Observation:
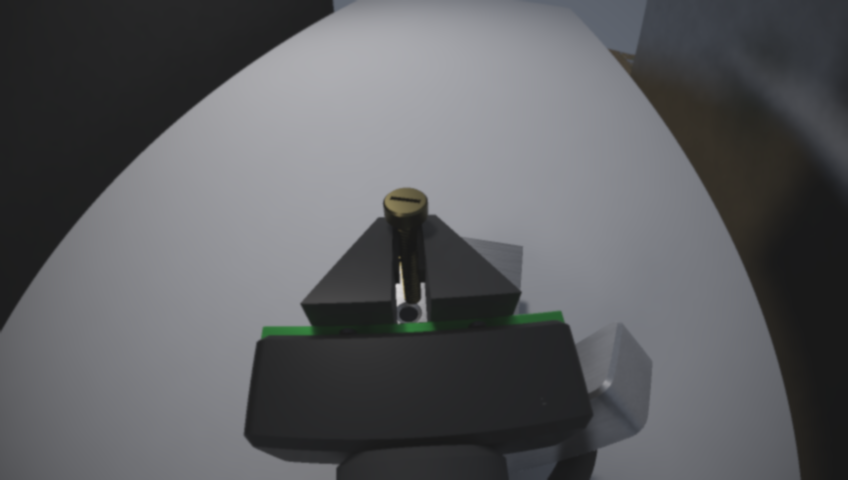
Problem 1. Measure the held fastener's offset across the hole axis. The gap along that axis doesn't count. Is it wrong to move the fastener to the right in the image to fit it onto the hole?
Yes
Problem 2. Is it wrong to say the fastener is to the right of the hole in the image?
No
